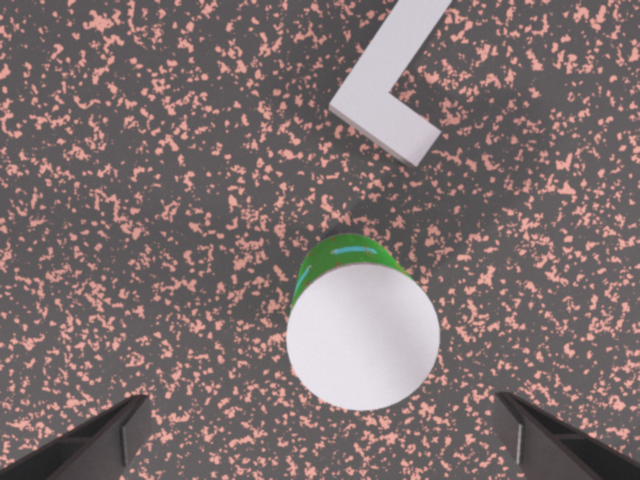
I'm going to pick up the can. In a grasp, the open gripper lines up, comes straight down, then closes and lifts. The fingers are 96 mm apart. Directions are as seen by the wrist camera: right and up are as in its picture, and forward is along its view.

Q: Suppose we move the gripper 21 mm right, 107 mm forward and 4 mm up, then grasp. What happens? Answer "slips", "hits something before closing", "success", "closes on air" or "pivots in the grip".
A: success
